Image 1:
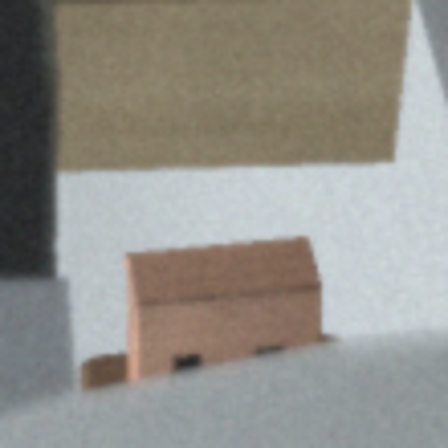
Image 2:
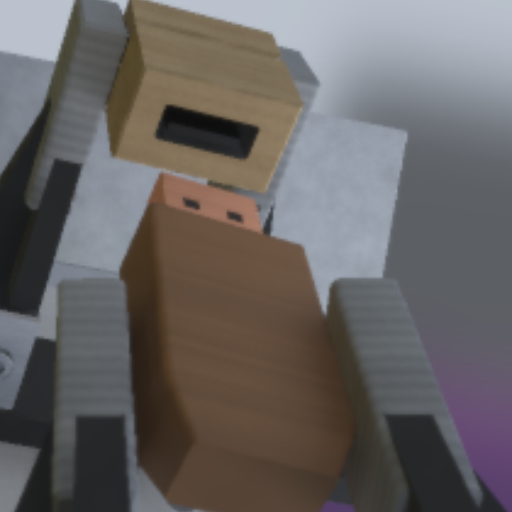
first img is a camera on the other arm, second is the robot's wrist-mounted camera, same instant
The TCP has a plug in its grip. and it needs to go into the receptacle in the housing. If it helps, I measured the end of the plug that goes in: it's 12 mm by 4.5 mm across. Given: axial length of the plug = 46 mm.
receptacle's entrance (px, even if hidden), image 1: (204, 94)
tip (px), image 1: (222, 268)
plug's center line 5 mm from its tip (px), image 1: (222, 325)
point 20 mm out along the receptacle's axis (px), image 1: (192, 326)
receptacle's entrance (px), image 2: (207, 132)
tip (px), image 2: (201, 200)
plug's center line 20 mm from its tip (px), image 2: (218, 301)
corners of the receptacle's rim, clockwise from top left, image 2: (166, 103), (261, 126), (246, 160), (153, 138)
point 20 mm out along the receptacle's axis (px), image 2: (231, 220)
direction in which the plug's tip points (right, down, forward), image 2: [-0.01, -0.52, 0.85]
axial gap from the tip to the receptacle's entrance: 11.5 mm
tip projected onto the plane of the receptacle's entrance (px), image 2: (189, 151)
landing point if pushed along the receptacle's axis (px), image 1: (231, 130)
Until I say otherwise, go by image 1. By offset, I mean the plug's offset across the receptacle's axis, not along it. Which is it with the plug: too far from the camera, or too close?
Too close to the camera, 2.9 mm.
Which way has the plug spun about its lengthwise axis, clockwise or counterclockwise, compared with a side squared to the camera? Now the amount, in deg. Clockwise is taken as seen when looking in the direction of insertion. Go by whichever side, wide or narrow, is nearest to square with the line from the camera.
clockwise, 10°
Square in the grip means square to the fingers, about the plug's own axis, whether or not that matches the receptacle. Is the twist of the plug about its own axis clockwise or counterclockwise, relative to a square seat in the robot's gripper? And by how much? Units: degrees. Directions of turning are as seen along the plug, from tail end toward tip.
clockwise, 19°
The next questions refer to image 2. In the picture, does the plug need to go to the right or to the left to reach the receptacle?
It needs to go to the right.
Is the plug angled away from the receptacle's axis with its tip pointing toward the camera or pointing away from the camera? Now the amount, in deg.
away, 1°
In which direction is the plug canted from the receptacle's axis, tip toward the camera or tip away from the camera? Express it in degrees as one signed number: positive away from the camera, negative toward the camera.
1
